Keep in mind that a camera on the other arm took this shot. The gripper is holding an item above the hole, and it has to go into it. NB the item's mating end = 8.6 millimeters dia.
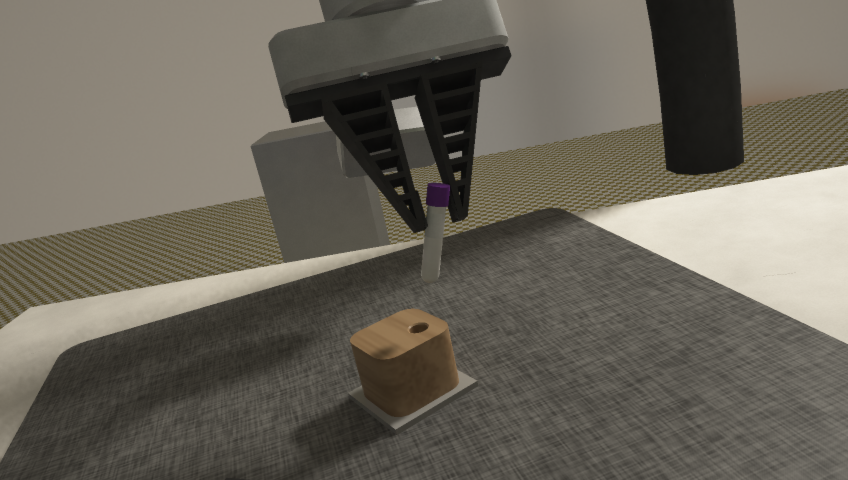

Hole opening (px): [418, 327]
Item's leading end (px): [429, 282]
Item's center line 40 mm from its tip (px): [437, 199]
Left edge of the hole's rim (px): [408, 329]
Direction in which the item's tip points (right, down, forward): [-0.09, 0.96, 0.27]
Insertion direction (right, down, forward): [0.19, 0.92, 0.33]
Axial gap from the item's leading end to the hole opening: 23 mm
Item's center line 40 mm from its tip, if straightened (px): [412, 202]
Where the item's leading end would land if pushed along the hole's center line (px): [438, 325]
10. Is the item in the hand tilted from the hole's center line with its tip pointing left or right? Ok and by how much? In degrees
Left, 17 degrees
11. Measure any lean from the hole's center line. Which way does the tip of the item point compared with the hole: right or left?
Left
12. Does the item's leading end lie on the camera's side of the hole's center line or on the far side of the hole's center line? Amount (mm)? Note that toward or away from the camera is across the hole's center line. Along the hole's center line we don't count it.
Camera's side, 3 mm
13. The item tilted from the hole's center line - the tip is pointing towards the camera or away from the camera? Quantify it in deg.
Towards, 3 degrees
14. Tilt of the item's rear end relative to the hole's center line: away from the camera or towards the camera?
Away
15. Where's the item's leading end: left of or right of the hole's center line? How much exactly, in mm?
Right, 10 mm
